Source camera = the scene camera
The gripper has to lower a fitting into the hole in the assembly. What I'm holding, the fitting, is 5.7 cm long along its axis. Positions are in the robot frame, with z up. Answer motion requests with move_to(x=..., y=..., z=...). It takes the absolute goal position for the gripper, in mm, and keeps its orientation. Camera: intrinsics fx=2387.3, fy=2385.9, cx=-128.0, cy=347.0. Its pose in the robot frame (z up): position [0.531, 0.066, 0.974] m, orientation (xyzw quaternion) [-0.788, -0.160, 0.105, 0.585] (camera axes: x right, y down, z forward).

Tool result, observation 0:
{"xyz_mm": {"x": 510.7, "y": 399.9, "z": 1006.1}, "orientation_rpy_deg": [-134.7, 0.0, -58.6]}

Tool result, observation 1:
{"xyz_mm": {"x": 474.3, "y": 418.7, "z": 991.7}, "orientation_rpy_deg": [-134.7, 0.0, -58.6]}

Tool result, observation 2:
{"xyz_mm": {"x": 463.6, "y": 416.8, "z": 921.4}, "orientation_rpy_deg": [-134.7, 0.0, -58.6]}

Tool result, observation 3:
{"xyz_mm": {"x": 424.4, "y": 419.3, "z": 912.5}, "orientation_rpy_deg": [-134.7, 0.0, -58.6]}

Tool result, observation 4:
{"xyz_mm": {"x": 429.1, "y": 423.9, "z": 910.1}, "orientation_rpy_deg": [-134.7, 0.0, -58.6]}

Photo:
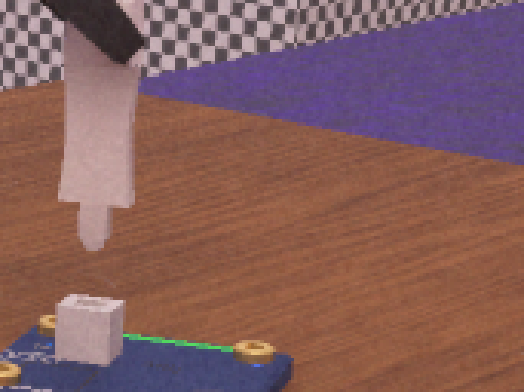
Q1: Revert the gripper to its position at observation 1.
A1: move_to(x=474.3, y=418.7, z=991.7)
